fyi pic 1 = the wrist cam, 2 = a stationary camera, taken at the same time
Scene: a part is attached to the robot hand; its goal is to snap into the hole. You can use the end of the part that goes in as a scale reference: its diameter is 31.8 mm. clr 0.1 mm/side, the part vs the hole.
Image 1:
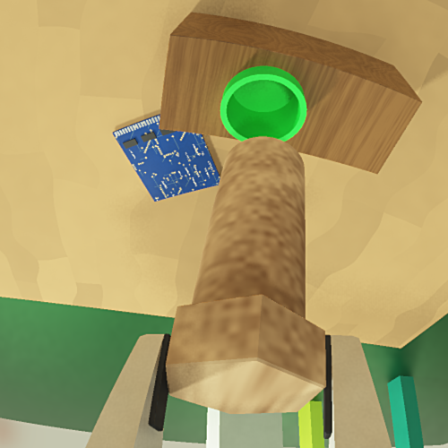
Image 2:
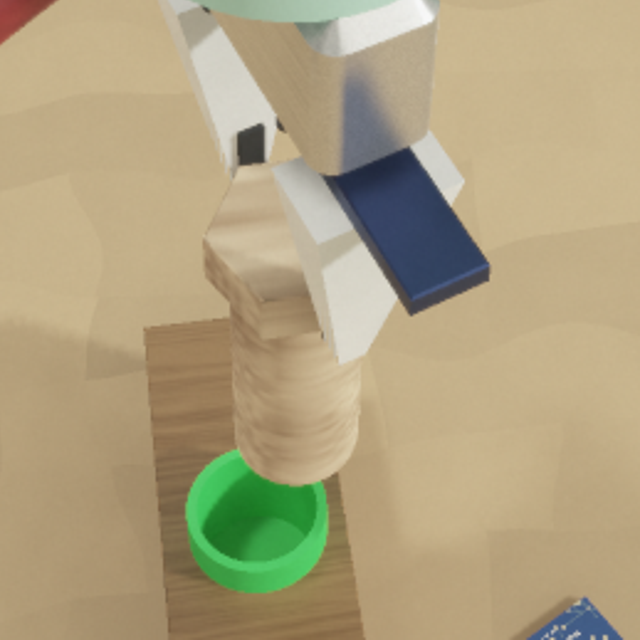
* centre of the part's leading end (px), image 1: (264, 170)
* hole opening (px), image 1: (263, 111)
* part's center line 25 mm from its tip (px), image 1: (259, 211)
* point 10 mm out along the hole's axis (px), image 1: (263, 122)
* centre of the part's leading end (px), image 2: (296, 428)
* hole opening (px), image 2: (256, 507)
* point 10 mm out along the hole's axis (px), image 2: (255, 486)
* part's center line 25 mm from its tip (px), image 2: (296, 377)
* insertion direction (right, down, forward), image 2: [-0.02, 0.75, 0.67]
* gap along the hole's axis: 29.4 mm
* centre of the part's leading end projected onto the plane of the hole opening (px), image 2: (297, 490)
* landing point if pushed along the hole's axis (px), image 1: (264, 134)

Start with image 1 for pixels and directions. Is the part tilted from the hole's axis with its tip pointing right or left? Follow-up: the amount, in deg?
4.0° right

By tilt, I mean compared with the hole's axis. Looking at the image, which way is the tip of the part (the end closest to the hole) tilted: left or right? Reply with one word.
right

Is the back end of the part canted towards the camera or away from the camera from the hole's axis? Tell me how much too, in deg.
0.6° towards

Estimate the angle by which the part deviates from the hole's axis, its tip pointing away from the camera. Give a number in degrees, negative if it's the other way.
0.6

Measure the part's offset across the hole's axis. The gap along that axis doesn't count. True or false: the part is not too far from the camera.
False

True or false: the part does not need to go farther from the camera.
True

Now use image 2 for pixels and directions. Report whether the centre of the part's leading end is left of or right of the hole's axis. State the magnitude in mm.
11.0 mm right

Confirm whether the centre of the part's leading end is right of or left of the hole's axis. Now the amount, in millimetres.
11.0 mm right
